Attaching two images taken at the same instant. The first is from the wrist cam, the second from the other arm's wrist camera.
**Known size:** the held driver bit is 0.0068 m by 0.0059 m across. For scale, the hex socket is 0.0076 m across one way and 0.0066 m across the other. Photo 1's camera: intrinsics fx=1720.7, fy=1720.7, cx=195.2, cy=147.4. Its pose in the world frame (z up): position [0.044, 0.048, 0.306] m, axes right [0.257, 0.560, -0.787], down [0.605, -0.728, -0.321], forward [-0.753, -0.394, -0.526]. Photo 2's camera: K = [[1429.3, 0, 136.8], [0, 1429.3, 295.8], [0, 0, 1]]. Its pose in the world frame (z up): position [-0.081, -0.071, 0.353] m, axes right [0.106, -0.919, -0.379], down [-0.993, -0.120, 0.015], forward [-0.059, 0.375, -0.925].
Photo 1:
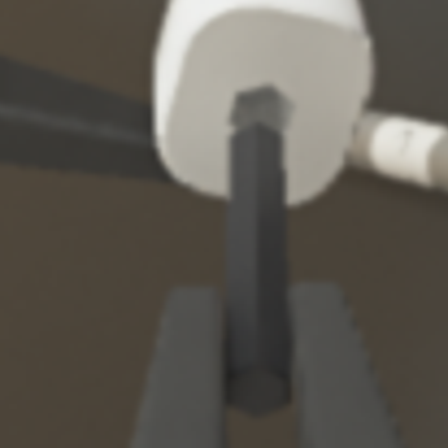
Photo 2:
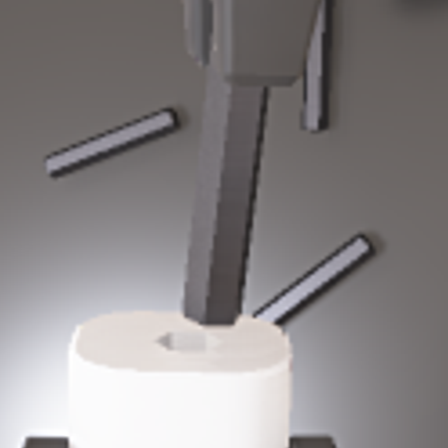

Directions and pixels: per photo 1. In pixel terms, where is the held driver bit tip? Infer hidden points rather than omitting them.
[257, 145]
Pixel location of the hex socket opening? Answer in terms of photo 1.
[261, 114]
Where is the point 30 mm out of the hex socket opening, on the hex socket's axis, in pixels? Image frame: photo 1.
[283, 274]
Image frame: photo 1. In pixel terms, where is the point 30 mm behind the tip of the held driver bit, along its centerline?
[257, 330]
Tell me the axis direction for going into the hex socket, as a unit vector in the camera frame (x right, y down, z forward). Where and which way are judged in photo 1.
[-0.03, -0.51, 0.86]
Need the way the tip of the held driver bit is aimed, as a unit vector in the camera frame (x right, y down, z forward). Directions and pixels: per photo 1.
[0.03, -0.57, 0.82]
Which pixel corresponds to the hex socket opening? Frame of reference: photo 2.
[188, 341]
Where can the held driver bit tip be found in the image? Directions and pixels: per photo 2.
[211, 318]
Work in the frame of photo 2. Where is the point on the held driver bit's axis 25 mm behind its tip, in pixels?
[237, 94]
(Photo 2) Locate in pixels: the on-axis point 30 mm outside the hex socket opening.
[195, 69]
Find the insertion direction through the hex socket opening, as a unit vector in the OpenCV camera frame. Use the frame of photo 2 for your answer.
[-0.01, 0.95, 0.30]
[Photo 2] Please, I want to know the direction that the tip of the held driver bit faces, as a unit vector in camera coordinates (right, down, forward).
[-0.09, 0.93, 0.35]
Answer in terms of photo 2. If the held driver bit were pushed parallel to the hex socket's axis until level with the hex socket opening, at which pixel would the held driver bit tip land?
[210, 342]
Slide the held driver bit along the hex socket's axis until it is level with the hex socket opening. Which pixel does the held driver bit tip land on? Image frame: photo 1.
[255, 132]
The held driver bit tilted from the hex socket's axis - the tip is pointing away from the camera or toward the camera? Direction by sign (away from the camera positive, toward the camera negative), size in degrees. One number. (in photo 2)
3
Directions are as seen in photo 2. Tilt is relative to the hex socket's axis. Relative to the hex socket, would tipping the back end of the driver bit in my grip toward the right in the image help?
No
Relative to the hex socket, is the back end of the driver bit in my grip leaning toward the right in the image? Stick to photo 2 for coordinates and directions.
Yes
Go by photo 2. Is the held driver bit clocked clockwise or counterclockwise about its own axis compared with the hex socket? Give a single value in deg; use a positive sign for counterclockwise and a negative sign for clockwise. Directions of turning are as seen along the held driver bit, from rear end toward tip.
15
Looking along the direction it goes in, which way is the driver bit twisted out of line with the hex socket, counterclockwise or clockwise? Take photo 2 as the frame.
It's twisted 15° counterclockwise out of line.
